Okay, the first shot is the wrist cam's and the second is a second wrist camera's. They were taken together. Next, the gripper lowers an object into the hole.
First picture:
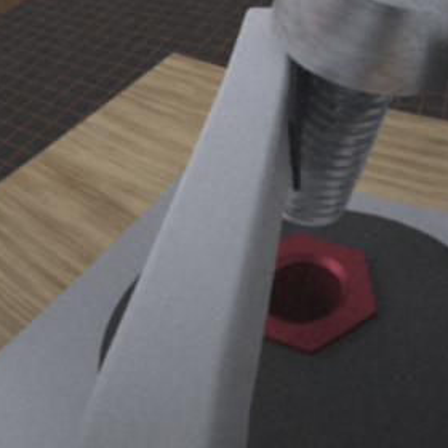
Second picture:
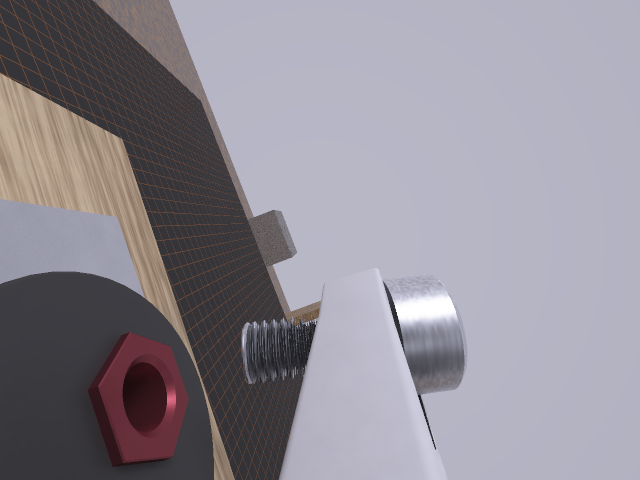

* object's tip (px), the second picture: [246, 352]
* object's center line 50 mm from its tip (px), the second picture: [395, 334]
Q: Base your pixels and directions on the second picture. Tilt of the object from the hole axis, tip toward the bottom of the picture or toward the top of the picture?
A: up
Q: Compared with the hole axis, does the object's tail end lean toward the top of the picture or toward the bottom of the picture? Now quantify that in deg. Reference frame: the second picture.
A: down, 13°
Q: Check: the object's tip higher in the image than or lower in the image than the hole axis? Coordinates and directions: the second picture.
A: higher
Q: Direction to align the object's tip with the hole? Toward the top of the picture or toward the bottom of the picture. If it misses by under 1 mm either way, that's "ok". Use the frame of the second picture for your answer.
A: down
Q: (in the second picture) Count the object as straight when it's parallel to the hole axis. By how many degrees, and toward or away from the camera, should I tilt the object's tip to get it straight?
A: 10 degrees, away from the camera.
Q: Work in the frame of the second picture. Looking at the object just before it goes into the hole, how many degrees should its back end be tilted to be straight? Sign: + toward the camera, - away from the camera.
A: +10°
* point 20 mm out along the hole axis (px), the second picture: [209, 372]
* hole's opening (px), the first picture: [302, 287]
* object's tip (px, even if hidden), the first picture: [305, 198]
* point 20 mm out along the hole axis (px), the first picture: [299, 243]
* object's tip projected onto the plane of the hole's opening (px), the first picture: [308, 271]
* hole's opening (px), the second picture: [152, 393]
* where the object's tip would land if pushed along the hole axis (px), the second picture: [161, 384]
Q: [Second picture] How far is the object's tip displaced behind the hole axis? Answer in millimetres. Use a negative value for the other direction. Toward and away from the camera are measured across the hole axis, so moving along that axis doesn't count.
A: 5
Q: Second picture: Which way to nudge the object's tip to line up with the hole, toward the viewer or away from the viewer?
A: toward
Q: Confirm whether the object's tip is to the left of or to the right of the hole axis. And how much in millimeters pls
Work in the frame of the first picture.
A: right, 2 mm
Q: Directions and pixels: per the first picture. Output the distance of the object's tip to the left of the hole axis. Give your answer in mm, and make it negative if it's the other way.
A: -2
